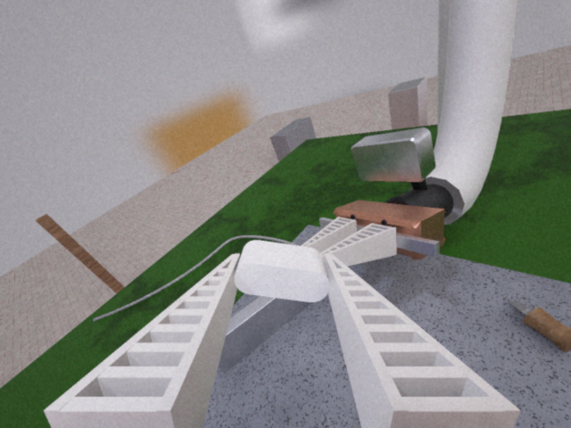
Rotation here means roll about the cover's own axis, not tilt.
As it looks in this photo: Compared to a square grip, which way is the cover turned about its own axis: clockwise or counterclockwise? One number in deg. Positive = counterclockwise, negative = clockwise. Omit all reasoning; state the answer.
-8.9
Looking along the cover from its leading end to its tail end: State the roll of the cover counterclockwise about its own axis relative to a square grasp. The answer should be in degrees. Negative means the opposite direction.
8.9
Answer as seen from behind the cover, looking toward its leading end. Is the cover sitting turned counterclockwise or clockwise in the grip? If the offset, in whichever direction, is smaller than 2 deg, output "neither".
clockwise
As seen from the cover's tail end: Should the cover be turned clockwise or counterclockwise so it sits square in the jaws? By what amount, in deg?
counterclockwise, 8.9 deg
